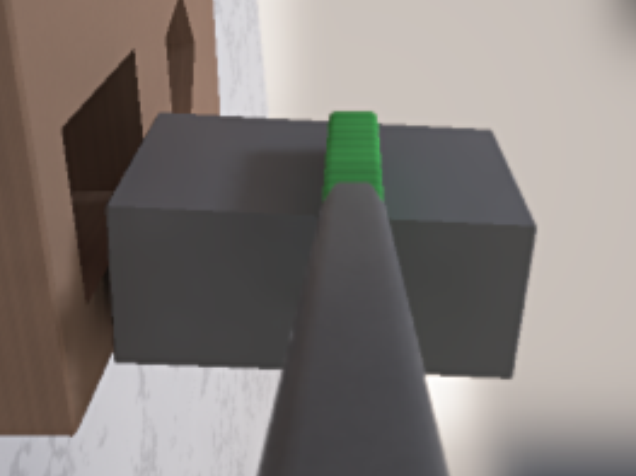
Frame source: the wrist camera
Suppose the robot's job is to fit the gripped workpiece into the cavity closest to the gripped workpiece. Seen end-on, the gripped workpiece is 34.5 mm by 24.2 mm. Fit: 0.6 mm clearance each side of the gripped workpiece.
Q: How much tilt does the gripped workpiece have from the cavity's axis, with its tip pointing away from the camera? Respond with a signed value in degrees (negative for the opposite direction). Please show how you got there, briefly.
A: If it were straight, the gripped workpiece would be seen about 75° from end-on
It's seen about 78° from end-on
Its tail end leans 78 - 75 = 3° away from the camera, so its tip points towards the camera
Final answer: -3
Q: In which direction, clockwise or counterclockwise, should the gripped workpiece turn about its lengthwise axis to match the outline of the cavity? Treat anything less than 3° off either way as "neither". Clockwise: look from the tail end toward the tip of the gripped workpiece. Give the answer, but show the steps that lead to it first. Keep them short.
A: Across its tip, its midline runs from (134, 152) to (140, 295)
Matched to the cavity, that would run from (134, 152) to (140, 295)
So it's rolled about 0°
Final answer: neither
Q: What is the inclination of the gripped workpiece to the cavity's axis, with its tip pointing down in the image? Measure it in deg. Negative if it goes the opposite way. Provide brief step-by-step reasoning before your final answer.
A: Tip at (137, 226)
50 mm back along its center line: (466, 241)
If it were straight, that would be at (468, 228)
The difference has a component of 14.4 px down in the image
At about 6.61 px/mm, that's 14.4 / 6.61 = 2.2 mm
Its tail end leans asin(2.2 / 50) = 3° that way, so its tip points up in the image
Final answer: -3
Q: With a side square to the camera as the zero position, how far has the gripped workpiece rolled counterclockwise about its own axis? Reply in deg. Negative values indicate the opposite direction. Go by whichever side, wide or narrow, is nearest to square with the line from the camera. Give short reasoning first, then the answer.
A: Across its tip, its midline runs from (134, 152) to (140, 295)
Square to the camera, that would run from (143, 147) to (131, 307)
So it's rolled about 28° counterclockwise
Final answer: 28
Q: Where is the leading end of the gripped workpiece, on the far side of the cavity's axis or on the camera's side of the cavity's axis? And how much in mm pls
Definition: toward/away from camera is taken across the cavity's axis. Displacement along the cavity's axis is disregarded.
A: far side, 4.1 mm
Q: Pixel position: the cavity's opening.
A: (112, 165)
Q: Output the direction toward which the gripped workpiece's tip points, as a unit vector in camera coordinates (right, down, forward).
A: [-1.00, -0.05, -0.04]
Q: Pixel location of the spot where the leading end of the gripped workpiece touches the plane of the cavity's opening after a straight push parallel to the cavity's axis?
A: (119, 226)
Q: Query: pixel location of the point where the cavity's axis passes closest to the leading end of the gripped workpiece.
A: (131, 165)
